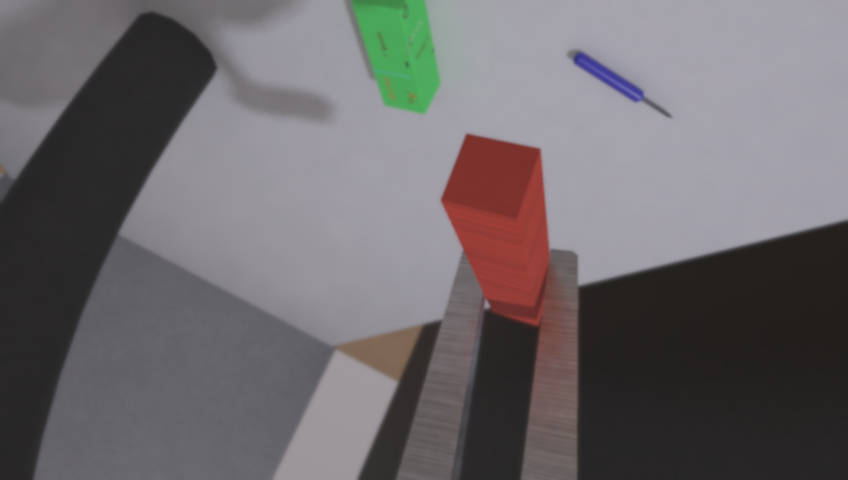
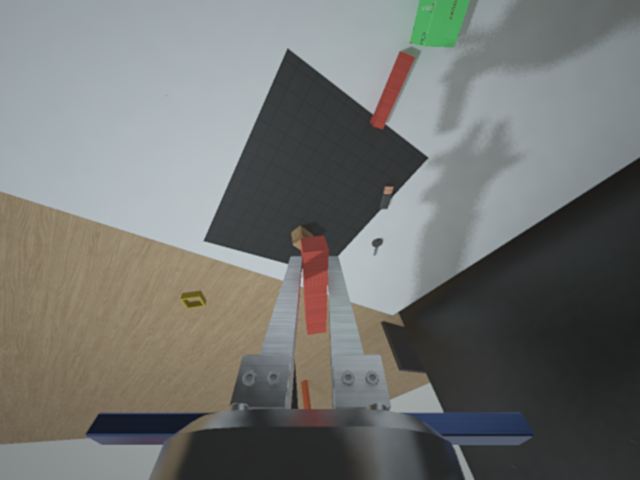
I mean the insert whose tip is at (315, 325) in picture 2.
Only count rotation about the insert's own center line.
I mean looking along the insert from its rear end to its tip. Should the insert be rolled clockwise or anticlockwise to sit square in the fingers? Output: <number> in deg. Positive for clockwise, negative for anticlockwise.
9.9
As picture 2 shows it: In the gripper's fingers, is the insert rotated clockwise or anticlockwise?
anticlockwise
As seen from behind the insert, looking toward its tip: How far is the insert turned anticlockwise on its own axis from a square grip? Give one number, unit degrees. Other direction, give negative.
9.9
